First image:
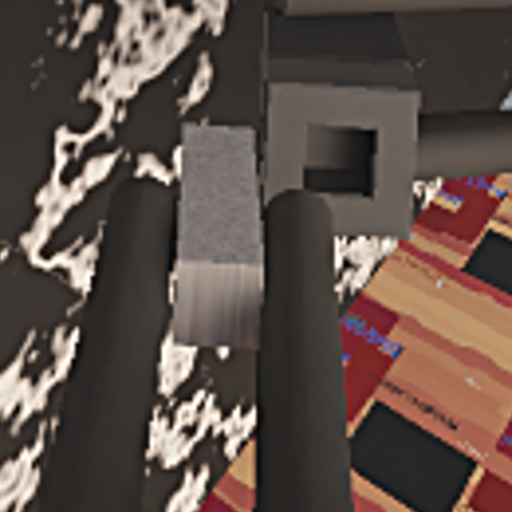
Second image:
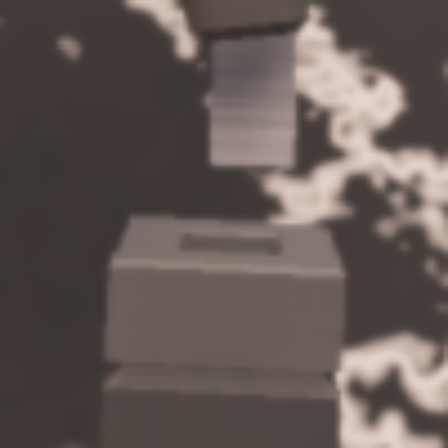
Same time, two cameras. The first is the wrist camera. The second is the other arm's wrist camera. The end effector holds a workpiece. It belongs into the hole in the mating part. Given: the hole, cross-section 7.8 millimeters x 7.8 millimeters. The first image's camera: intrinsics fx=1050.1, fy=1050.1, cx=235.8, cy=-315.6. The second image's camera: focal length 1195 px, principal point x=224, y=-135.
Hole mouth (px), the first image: x=338, y=162
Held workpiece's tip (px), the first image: x=215, y=159
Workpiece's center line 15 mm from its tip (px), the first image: x=216, y=241
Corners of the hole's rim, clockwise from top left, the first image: x=306, y=127, x=375, y=131, x=371, y=198, x=302, y=193
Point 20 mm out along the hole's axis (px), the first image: x=353, y=268
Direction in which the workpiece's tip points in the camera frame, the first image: [-0.03, -0.06, 1.00]
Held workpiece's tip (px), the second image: x=252, y=157
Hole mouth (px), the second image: x=228, y=240
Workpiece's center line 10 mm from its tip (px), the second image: x=255, y=49
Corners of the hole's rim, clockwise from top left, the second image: x=182, y=228, x=275, y=233, x=278, y=253, x=178, y=248
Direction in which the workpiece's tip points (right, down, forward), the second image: [-0.03, 1.00, -0.05]
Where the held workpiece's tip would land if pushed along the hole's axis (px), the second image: x=250, y=210
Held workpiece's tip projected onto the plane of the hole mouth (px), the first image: x=217, y=138
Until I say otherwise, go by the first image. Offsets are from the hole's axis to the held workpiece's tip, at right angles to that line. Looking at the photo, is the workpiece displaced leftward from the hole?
Yes
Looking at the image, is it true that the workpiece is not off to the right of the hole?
Yes
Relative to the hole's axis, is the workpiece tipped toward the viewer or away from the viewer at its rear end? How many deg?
1° away
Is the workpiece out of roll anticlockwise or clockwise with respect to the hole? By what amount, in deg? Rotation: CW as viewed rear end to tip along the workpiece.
2° clockwise
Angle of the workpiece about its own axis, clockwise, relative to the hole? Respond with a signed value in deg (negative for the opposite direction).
+2
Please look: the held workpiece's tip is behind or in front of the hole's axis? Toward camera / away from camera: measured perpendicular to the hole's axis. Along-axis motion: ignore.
In front
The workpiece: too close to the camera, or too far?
Too close
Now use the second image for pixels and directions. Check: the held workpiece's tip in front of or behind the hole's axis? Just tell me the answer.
Behind
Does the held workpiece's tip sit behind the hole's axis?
Yes
